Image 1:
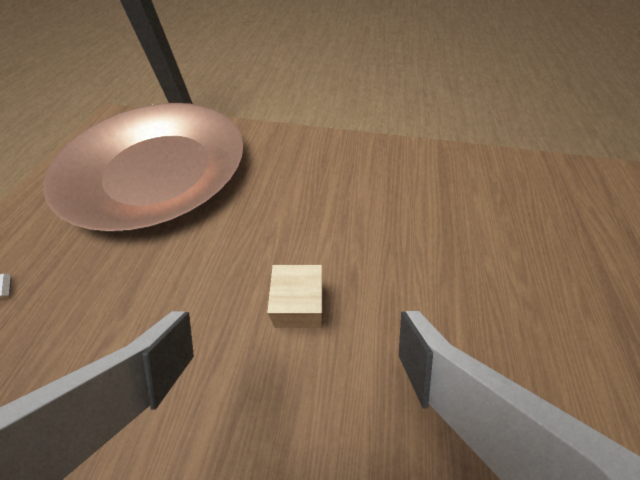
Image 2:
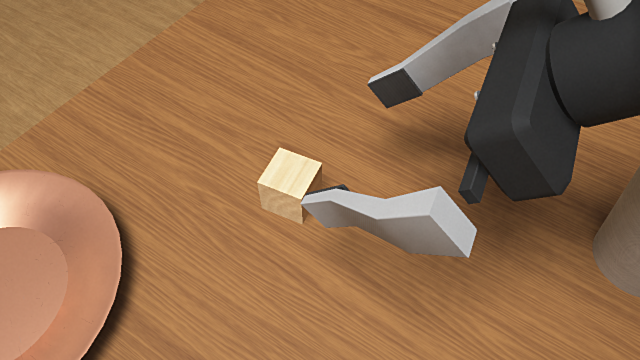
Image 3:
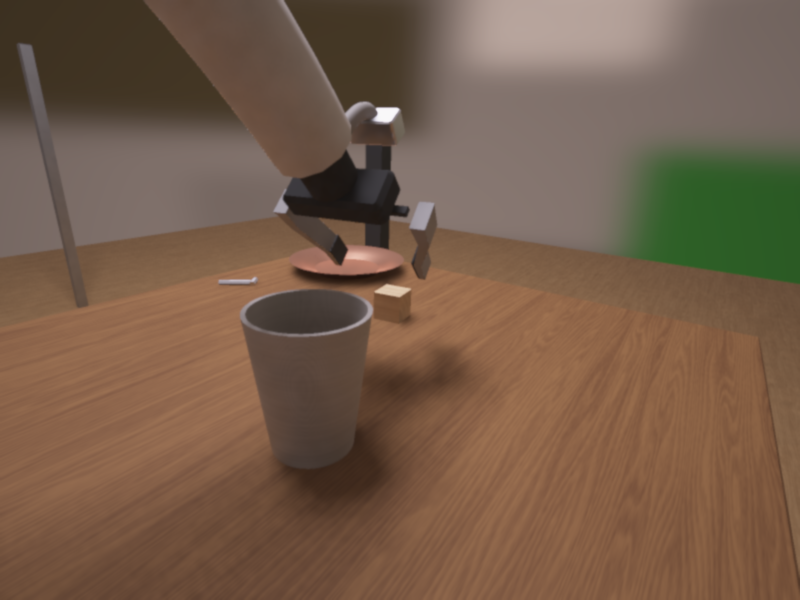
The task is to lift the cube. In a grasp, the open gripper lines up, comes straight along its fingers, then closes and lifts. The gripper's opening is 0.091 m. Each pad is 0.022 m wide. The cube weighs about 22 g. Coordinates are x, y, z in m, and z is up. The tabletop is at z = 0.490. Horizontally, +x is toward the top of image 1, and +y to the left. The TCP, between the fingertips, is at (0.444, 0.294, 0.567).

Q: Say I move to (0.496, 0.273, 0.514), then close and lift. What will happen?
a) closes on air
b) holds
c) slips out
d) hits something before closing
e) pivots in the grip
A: b
